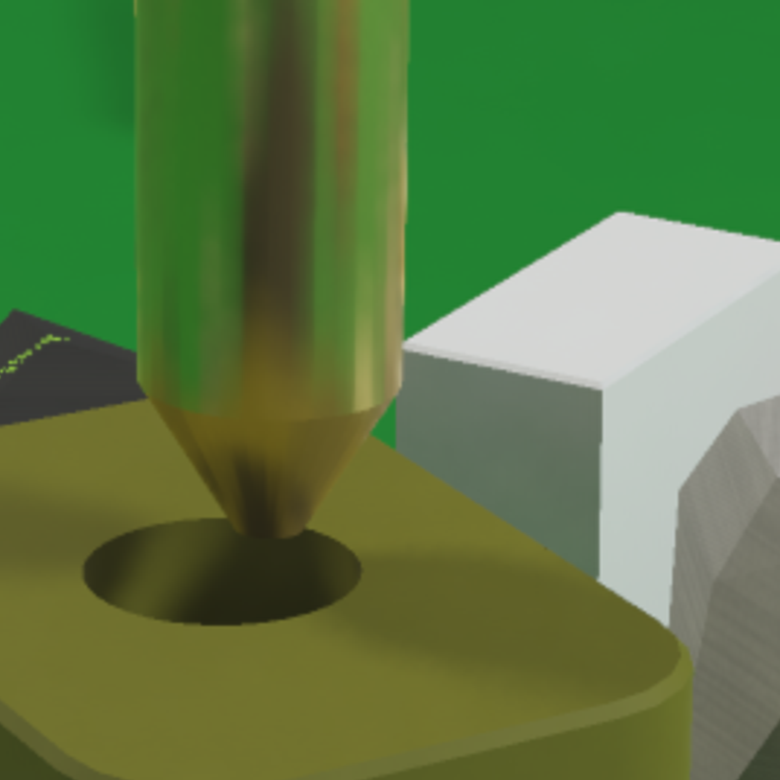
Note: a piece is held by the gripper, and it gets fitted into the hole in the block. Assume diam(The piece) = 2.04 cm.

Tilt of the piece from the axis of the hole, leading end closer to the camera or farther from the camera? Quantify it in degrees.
2° closer
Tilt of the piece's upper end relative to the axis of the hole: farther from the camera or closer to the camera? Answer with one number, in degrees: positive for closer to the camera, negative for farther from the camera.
-2
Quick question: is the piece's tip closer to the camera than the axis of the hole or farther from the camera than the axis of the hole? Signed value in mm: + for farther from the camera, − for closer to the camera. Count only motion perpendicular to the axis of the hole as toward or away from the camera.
2
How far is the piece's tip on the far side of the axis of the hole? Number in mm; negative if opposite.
2
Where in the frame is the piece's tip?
[269, 526]
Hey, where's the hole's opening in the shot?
[222, 570]
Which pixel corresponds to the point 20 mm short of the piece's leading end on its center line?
[270, 281]
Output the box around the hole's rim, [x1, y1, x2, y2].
[82, 518, 360, 625]
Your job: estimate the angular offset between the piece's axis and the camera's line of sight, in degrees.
70
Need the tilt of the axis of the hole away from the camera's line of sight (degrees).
67
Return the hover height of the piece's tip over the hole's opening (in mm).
3
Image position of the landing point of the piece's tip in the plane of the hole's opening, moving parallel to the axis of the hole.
[269, 559]
